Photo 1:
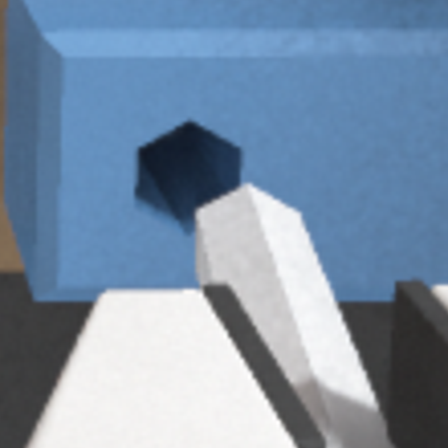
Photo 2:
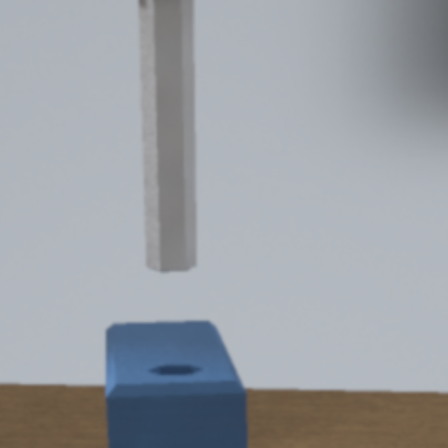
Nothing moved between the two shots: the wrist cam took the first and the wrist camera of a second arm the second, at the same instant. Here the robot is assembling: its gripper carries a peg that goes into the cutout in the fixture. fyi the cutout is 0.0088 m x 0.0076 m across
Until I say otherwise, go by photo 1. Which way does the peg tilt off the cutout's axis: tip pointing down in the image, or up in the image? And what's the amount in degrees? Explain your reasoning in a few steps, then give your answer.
Tip at [245, 238]
20 mm back along its center line: [278, 341]
If it were straight, that would be at [313, 338]
The difference has a component of 3.7 px down in the image
At about 16.81 px/mm, that's 3.7 / 16.81 = 0.2 mm
Its back end leans asin(0.2 / 20) = 1° that way, so its tip points up in the image
Answer: up, 1°
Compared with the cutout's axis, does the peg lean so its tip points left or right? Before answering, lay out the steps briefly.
Tip at [245, 238]
20 mm back along its center line: [278, 341]
If it were straight, that would be at [313, 338]
The difference has a component of 34.6 px left
At about 17.75 px/mm, that's 34.6 / 17.75 = 1.9 mm
Its back end leans asin(1.9 / 20) = 5° that way, so its tip points right
Answer: right
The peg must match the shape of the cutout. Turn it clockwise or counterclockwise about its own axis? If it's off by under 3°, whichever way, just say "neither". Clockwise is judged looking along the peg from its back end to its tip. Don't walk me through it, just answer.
neither
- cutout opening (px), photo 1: [188, 178]
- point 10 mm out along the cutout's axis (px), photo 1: [212, 216]
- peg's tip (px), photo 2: [171, 267]
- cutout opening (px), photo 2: [175, 370]
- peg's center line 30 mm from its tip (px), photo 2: [167, 50]
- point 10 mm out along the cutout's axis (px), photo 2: [172, 303]
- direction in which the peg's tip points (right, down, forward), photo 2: [-0.01, 0.90, 0.44]
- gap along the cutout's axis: 15.1 mm
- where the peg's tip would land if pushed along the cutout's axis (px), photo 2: [175, 368]
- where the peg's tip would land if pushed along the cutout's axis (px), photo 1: [205, 178]
